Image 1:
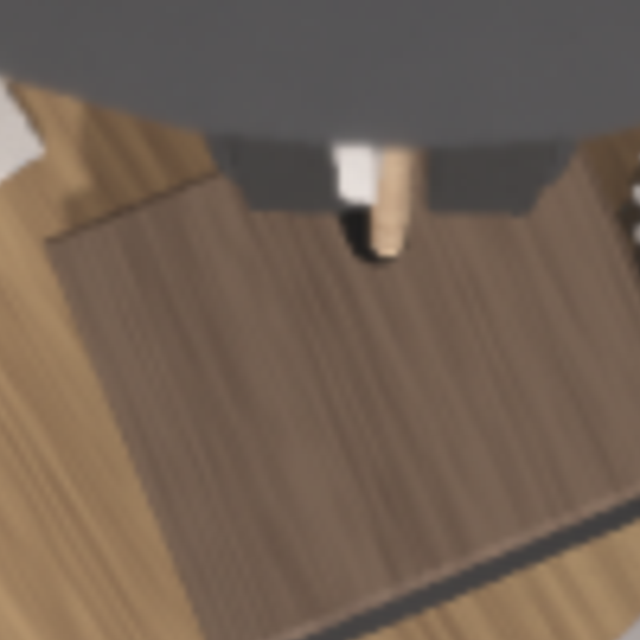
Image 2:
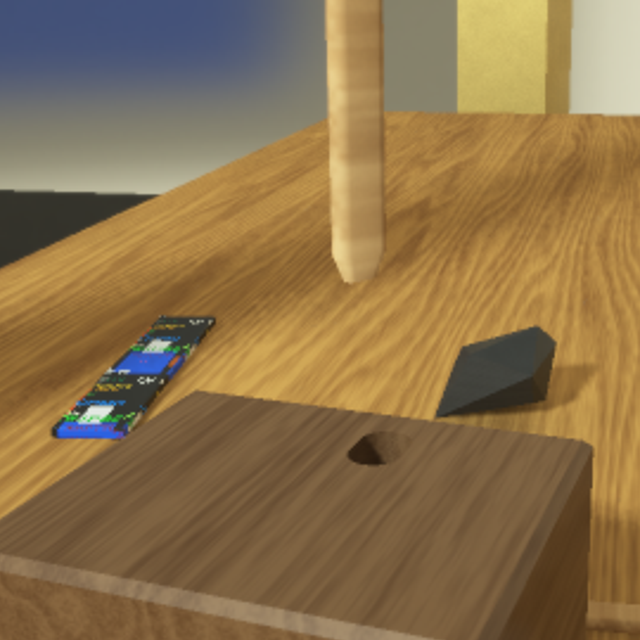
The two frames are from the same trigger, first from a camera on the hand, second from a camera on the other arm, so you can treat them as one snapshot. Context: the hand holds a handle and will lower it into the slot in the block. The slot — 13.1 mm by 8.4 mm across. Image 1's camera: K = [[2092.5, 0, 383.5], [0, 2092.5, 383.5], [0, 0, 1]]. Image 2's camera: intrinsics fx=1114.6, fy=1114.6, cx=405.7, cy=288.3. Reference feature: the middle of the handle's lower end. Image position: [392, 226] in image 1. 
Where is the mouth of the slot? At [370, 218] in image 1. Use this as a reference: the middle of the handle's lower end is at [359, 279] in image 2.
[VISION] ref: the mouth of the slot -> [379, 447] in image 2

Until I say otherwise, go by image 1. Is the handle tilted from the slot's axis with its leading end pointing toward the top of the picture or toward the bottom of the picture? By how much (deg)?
0°
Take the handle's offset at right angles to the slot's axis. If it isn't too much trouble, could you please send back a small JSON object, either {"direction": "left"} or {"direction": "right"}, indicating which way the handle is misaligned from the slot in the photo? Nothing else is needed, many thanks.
{"direction": "right"}
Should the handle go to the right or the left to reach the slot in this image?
The left
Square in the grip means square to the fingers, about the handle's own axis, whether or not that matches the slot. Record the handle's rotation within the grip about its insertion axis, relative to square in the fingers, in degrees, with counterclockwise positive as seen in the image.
-10°
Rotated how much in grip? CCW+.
-10°
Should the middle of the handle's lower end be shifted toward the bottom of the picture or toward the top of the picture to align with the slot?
up
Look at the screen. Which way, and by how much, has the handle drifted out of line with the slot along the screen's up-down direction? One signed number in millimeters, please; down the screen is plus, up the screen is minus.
+6.3 mm
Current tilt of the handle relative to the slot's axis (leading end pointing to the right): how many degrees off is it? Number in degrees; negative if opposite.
0
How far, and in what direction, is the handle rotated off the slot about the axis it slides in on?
34 degrees clockwise
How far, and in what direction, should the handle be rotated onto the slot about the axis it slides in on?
34 degrees counterclockwise
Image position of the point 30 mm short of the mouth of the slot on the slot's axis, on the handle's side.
[368, 173]
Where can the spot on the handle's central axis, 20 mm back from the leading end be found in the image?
[392, 194]
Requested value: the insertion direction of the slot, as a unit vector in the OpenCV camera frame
[0.00, 0.10, 1.00]
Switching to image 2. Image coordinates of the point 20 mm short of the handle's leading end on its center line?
[357, 139]
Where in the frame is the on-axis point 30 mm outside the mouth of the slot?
[376, 261]
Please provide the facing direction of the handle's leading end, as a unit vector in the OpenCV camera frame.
[0.01, 0.96, 0.27]
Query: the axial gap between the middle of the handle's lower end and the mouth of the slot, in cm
2.90
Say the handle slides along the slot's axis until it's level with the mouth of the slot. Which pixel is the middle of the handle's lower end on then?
[364, 465]
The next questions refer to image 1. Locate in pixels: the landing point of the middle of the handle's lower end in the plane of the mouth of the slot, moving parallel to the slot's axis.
[391, 264]
